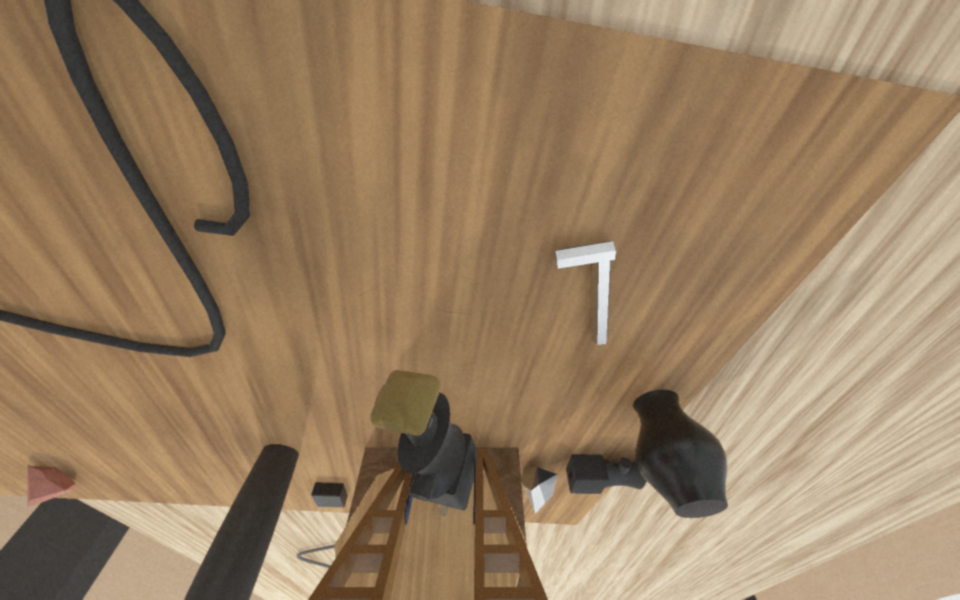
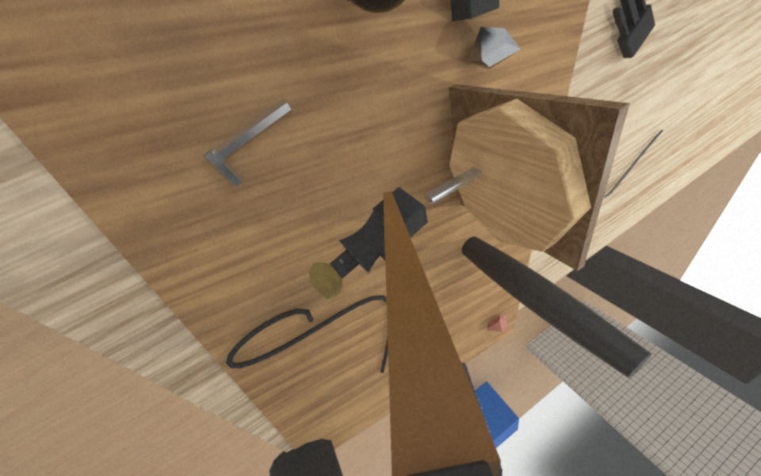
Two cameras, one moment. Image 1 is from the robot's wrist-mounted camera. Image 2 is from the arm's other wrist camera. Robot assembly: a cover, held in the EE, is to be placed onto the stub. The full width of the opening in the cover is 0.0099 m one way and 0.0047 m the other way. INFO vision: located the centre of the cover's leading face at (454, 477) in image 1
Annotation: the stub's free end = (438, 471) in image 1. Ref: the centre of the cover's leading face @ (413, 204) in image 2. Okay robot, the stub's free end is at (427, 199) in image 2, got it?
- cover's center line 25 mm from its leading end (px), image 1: (439, 452)
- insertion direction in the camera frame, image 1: [0.00, 0.76, 0.65]
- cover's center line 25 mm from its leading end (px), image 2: (379, 233)
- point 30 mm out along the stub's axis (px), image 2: (384, 224)
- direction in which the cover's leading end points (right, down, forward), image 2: [0.75, -0.64, 0.18]
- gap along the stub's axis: 13 mm
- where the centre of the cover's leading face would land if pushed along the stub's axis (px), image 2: (433, 193)
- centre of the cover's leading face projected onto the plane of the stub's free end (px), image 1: (456, 491)
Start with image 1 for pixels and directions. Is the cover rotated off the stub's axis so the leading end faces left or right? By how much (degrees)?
10 degrees right
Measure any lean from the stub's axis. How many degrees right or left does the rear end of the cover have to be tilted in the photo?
10° right.
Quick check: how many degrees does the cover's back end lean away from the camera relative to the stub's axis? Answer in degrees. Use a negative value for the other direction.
-3
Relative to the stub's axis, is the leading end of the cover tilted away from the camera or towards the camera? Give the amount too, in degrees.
3 degrees away
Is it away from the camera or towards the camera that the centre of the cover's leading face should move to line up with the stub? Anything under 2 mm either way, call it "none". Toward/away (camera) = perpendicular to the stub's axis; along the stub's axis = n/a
away
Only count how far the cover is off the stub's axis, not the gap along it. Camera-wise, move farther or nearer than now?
Farther
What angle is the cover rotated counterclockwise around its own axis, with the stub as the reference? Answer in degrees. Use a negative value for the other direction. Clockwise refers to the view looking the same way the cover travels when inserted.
-15
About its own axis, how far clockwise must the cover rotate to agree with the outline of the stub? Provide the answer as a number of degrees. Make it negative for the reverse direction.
-15
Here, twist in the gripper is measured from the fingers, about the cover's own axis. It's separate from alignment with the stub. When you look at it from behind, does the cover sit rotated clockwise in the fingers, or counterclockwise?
clockwise
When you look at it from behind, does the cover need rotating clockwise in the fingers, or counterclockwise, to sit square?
counterclockwise
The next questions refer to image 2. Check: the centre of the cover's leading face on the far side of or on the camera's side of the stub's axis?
camera's side
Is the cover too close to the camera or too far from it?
Too close
